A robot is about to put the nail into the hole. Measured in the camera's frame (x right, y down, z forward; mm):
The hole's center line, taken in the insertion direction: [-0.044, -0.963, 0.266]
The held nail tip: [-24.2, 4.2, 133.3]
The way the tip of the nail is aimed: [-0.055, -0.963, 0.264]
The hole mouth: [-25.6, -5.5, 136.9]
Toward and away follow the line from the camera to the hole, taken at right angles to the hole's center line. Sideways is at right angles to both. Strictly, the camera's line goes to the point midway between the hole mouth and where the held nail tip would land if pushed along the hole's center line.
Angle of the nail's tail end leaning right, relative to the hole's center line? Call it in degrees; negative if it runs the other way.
0.6
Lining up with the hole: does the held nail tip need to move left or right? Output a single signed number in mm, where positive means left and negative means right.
0.8
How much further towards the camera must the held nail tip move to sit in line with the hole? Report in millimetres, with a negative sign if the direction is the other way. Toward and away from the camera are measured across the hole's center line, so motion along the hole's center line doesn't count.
-1.0
